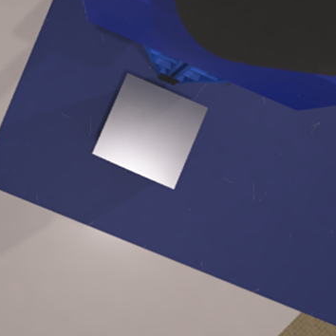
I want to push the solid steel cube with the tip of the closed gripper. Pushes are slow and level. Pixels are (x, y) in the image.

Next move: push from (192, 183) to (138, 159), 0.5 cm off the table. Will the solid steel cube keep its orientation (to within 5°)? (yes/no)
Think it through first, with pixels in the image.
In the image, it goes mostly left.
The center of mass is at (146, 131).
The push's line passes below the center of mass.
Pushing left, below the center of mass, turns it clockwise.
Answer: no
